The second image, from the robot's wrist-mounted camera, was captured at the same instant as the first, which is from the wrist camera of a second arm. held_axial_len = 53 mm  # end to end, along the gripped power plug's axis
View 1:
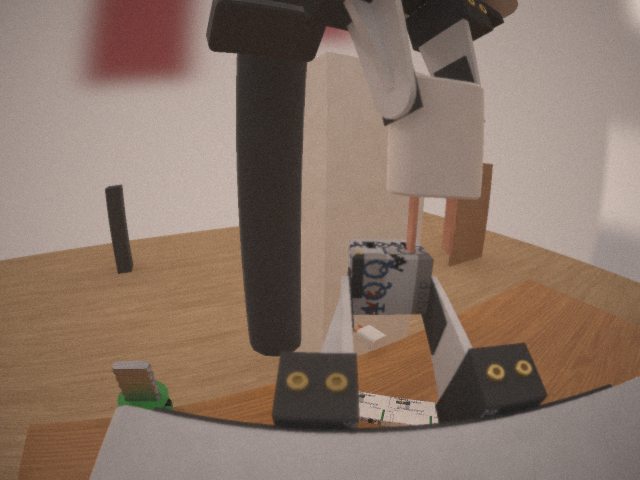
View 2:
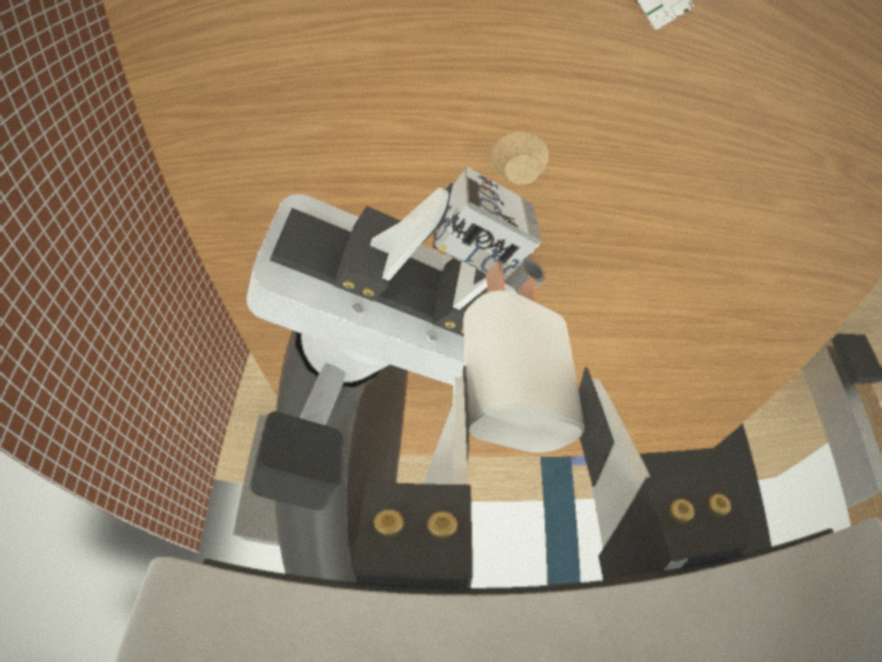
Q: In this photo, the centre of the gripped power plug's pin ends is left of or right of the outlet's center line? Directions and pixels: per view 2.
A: Right
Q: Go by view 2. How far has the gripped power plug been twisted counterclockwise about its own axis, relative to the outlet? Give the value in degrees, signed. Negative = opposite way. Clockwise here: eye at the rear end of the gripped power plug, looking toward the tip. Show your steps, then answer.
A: Across its tip, its midline runs from (491, 266) to (527, 284)
Matched to the outlet, that would run from (491, 266) to (527, 284)
So it's rolled about 0°
Answer: 0
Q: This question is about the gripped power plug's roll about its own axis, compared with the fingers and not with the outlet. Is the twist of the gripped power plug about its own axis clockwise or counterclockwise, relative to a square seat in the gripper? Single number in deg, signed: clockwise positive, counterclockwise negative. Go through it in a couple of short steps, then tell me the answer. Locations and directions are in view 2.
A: Across its tip, its midline runs from (491, 266) to (527, 284)
Square in the fingers, that would run from (487, 274) to (532, 276)
So it's rolled about 31° clockwise
Answer: +31
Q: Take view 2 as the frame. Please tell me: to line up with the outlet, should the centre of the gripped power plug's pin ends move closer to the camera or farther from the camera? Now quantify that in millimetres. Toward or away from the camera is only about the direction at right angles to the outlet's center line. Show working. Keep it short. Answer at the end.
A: View 2: tip at (510, 275), outlet at (491, 244)
View 1: tip at (428, 251), outlet at (389, 245)
Let g be the gap along the axis, d the offset away from view 2's camera, and s the offset to the right in view 2
s ≈ 4.7 mm
In view 2 it looks 10.0 mm out along the axis: 0.64 g + 0.77 d - 0.02 s = 10.0
In view 1 it looks -1.0 mm out along the axis: 0.96 g - 0.17 d + 0.22 s = -1.0
Solving: g = 0.2 mm, d = 13.0 mm
Answer: 13.0 mm closer
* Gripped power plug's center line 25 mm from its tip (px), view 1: (434, 173)
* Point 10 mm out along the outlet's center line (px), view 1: (390, 216)
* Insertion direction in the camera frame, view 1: [0.00, 0.96, 0.28]
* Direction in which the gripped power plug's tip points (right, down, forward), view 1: [0.00, 0.96, 0.27]
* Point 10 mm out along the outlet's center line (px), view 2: (493, 268)
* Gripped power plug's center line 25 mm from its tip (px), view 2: (517, 338)
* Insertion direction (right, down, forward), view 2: [0.03, -0.78, 0.62]
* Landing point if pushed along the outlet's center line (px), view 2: (510, 275)
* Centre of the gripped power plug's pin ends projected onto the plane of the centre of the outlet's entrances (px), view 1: (428, 251)
